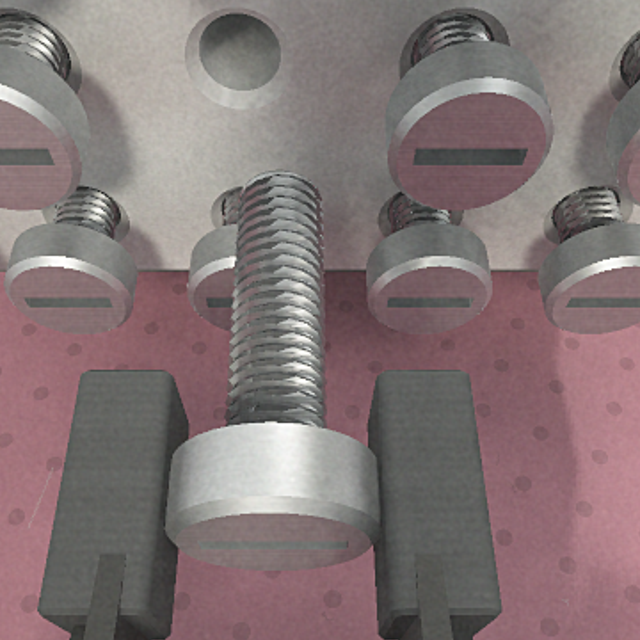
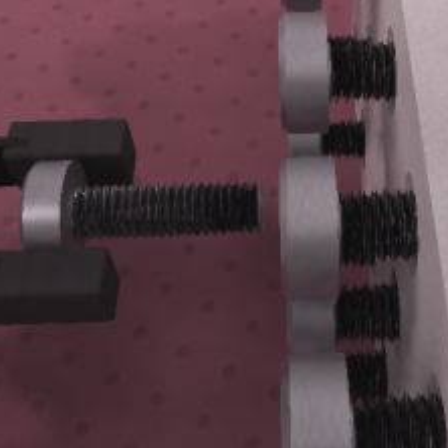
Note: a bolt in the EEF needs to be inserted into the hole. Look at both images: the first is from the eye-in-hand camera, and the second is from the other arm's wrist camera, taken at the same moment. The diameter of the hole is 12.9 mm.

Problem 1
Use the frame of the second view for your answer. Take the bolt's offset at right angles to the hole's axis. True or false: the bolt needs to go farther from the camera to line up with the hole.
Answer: True

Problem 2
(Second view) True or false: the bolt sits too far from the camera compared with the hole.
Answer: False

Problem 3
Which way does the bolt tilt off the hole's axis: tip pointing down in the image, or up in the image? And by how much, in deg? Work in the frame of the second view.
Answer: 0.0°

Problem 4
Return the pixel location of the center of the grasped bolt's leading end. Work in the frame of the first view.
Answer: (280, 200)

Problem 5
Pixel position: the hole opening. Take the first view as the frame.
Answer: (239, 62)

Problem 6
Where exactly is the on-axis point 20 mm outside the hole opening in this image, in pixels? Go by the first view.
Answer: (233, 152)

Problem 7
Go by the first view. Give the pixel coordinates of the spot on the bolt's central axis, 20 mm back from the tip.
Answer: (278, 316)

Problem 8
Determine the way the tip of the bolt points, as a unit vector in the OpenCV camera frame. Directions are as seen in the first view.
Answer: [0.00, -0.88, 0.48]

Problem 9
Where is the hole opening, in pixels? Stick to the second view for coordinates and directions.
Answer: (380, 170)

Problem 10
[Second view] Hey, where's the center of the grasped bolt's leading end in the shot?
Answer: (262, 207)

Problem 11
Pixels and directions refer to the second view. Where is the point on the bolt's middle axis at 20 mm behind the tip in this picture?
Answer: (171, 209)

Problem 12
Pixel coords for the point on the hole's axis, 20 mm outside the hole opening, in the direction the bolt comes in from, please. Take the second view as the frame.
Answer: (290, 172)

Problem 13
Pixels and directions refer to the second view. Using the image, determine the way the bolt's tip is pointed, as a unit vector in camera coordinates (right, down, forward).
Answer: [1.00, -0.03, 0.02]

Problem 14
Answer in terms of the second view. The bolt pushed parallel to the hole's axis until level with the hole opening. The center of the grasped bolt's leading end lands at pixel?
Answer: (382, 203)

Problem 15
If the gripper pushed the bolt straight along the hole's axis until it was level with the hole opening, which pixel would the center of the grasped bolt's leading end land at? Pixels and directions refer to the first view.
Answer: (283, 80)
